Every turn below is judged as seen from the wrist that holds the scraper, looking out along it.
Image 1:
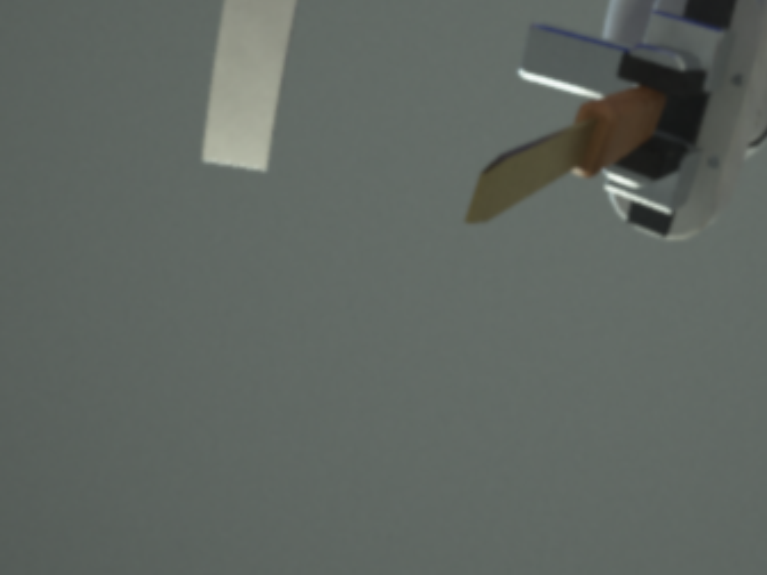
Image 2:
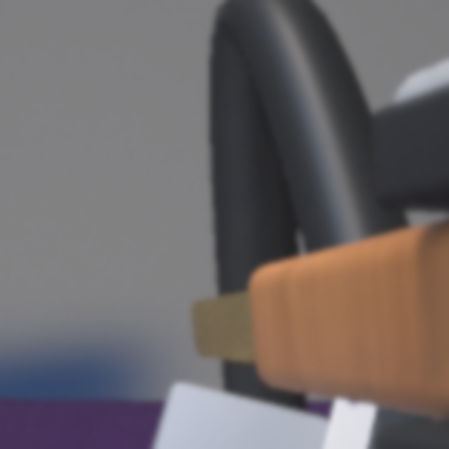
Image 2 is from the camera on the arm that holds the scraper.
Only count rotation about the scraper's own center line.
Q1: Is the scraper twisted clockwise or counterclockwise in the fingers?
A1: Counterclockwise
